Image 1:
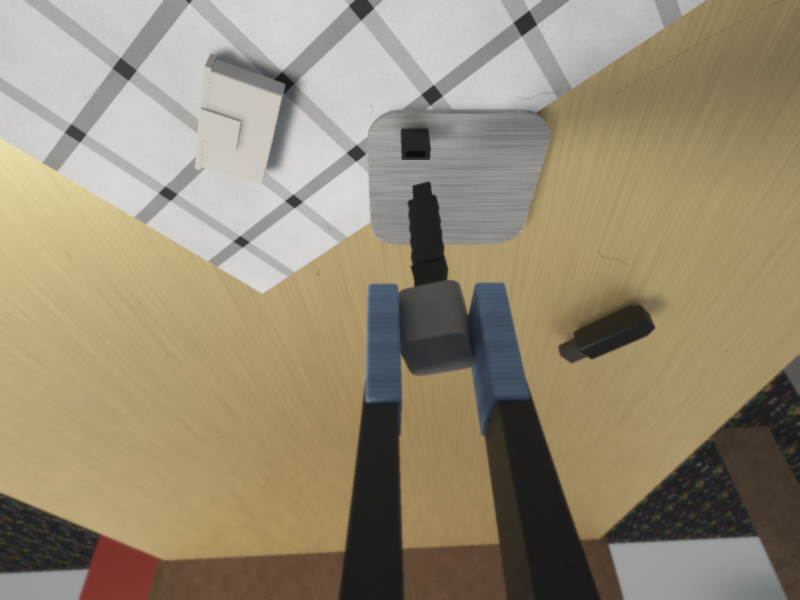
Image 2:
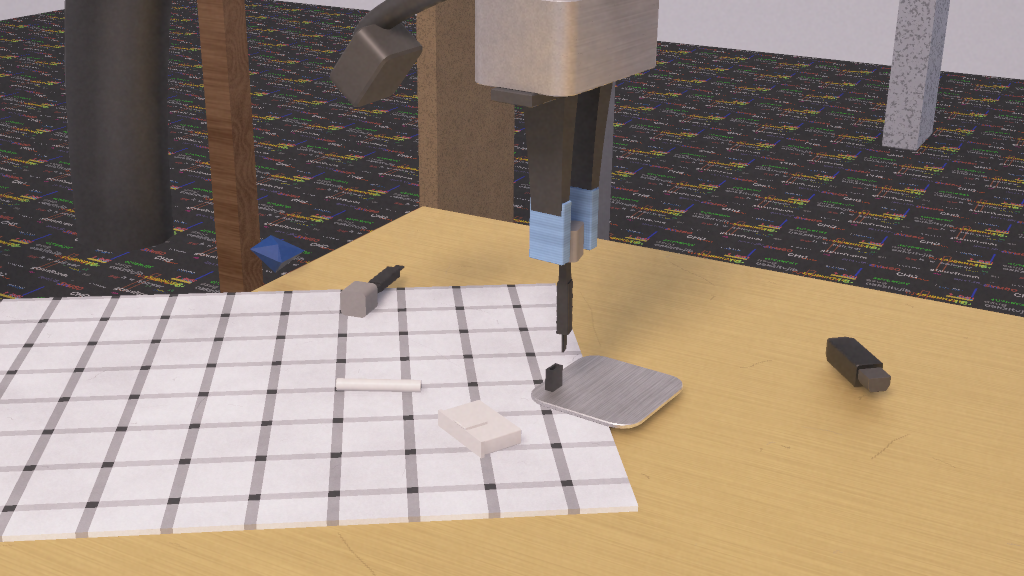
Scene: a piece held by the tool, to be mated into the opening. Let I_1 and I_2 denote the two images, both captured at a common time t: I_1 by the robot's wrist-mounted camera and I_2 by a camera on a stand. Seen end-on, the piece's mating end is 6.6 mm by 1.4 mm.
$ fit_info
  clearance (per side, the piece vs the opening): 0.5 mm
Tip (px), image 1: [421, 184]
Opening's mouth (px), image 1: [416, 154]
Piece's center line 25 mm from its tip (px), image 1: [426, 233]
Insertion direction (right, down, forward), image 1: [-0.03, -0.78, 0.63]
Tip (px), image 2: [564, 350]
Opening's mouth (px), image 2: [554, 367]
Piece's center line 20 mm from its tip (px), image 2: [564, 315]
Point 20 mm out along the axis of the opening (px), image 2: [555, 333]
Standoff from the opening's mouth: 10.9 mm
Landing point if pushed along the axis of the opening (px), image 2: [563, 368]
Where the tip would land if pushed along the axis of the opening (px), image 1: [419, 166]

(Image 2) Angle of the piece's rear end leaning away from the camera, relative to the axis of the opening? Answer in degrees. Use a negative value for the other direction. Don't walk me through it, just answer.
1

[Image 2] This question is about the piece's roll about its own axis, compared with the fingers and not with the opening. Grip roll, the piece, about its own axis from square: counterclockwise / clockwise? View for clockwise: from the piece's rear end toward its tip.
Counterclockwise

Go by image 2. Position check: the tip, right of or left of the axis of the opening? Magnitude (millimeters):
5.1 mm right

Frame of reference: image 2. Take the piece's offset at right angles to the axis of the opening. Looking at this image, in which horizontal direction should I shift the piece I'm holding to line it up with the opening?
To the left.

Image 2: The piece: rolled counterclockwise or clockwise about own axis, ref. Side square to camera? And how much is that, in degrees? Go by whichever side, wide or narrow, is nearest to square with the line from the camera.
Hard to tell from this view: somewhere between 19° clockwise and 19° counterclockwise. I'd look again from closer, or from another side.

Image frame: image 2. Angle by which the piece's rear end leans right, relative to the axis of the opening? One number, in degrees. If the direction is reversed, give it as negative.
-1

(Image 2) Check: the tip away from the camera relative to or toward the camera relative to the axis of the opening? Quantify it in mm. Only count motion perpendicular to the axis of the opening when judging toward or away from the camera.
1.3 mm toward

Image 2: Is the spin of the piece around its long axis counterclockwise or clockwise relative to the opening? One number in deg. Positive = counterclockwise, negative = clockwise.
17

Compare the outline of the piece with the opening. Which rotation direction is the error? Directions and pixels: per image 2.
Counterclockwise

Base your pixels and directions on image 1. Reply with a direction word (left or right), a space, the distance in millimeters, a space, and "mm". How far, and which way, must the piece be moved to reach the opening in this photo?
left 0.9 mm

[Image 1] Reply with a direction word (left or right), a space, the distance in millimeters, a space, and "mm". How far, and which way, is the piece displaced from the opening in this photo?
right 0.9 mm

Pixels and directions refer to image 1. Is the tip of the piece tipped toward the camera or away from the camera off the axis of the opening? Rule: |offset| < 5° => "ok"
ok
